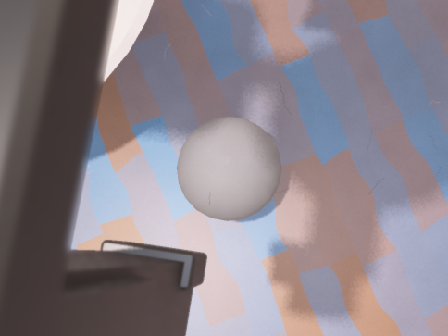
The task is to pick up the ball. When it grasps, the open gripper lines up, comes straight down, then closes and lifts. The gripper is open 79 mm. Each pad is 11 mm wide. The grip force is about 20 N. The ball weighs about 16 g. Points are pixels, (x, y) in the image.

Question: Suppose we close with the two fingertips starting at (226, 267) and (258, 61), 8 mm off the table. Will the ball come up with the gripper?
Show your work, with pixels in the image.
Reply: Way in: clear.
The fingers overlap it by 29 mm from their tips.
Width at the pads: 36 mm
Once gripped, the pads press on it head-on.
Weight: about 16 g
Center of mass: (229, 168), 3 mm horizontally from the middle of where it's gripped
The pads can hold that.
Answer: Yes
